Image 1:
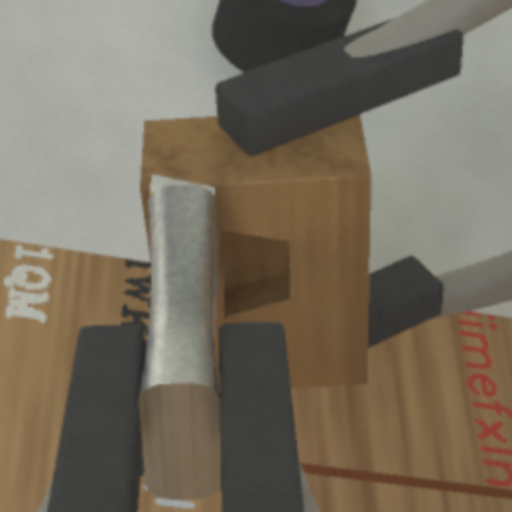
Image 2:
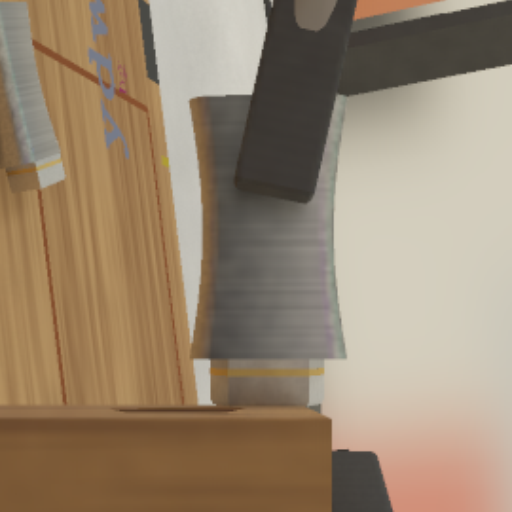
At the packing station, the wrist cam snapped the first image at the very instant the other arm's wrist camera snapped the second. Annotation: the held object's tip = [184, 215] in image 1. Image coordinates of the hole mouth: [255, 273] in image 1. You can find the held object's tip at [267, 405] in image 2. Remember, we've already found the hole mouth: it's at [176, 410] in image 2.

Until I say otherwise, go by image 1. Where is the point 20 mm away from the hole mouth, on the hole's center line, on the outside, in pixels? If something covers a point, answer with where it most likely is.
[261, 378]
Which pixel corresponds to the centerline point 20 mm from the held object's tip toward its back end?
[183, 319]
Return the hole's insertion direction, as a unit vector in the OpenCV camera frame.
[-0.01, -0.65, 0.76]
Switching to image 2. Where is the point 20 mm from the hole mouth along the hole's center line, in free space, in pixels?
[176, 246]
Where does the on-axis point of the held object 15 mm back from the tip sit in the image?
[267, 290]
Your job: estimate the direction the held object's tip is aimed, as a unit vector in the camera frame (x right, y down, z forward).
[0.00, 1.00, 0.02]
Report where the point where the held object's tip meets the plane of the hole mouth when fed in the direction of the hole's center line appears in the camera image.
[267, 406]
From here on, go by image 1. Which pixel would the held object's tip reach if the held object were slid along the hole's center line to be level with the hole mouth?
[184, 214]
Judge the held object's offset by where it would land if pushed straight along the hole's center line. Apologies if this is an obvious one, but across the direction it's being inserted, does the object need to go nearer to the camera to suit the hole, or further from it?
further
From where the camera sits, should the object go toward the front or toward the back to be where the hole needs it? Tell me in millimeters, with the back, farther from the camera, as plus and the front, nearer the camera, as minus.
+11 mm
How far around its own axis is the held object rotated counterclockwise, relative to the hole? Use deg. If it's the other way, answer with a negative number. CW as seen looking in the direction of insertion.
-3
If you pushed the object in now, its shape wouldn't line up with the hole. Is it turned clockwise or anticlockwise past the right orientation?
It's turned clockwise past it.
